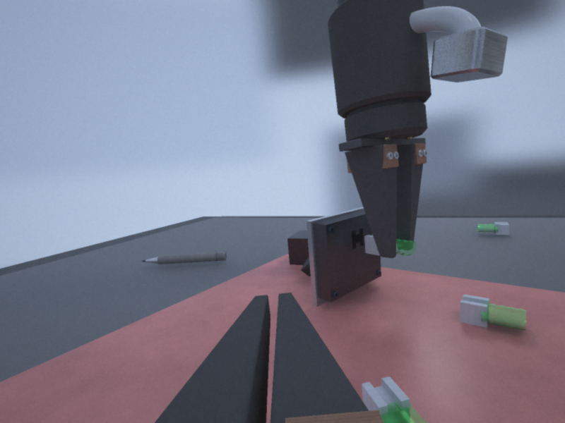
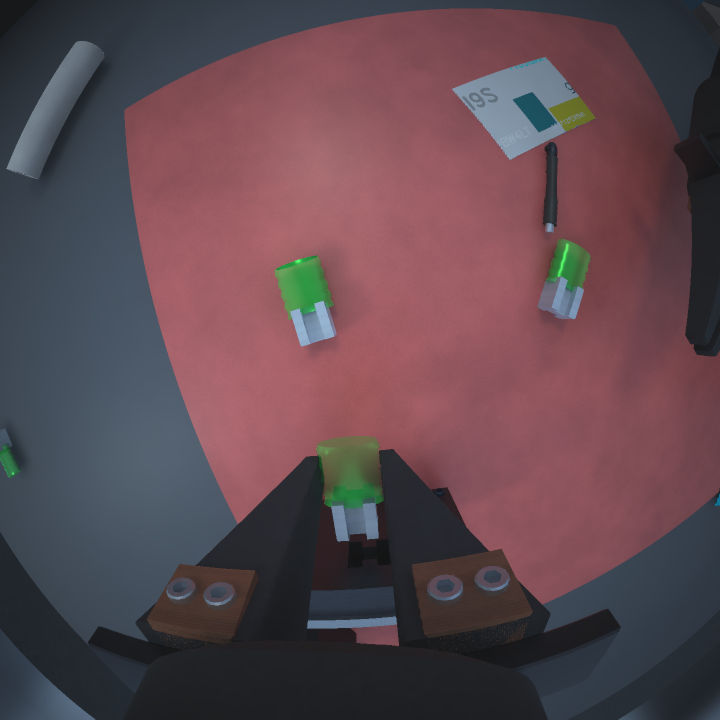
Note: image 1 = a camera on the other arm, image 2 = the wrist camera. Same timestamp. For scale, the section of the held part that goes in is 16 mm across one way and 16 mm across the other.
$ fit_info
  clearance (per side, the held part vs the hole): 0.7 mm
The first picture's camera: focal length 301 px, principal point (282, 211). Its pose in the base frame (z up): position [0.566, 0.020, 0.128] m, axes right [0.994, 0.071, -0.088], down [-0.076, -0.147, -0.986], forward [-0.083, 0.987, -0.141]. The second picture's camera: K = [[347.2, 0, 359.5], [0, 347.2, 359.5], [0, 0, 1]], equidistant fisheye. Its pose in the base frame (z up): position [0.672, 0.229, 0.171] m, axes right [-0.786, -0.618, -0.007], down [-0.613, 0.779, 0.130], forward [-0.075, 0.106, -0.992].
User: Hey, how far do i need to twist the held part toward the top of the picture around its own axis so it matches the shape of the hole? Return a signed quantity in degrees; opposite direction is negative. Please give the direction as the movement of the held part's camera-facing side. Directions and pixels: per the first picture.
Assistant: 0
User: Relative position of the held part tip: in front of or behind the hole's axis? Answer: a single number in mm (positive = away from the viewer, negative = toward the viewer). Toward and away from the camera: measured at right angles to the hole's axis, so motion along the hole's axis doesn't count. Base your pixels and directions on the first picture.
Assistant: 4.3
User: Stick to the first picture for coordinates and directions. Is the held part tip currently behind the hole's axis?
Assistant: Yes
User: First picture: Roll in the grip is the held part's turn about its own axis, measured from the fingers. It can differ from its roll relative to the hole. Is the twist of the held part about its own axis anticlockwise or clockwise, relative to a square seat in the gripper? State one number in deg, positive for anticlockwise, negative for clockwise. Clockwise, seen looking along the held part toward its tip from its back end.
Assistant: 0
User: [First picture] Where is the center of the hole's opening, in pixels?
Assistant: (357, 238)
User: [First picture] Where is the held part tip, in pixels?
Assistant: (369, 242)
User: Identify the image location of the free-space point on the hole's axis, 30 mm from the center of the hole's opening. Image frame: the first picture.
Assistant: (386, 242)
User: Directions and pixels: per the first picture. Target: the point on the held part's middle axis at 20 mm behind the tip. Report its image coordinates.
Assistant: (389, 245)
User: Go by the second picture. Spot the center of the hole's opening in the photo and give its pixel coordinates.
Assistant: (369, 552)
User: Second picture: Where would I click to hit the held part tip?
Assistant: (358, 529)
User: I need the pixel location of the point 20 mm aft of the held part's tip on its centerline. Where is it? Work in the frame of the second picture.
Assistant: (352, 487)
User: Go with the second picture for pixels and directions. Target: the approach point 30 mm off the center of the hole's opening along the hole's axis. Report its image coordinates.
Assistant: (362, 491)
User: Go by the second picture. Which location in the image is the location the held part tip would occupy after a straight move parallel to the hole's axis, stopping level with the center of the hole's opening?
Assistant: (360, 549)
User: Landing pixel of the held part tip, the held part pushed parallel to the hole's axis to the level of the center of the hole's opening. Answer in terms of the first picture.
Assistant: (360, 241)
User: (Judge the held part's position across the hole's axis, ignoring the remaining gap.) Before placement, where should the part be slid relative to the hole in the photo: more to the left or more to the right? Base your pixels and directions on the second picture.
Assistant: It should be slid more to the right.
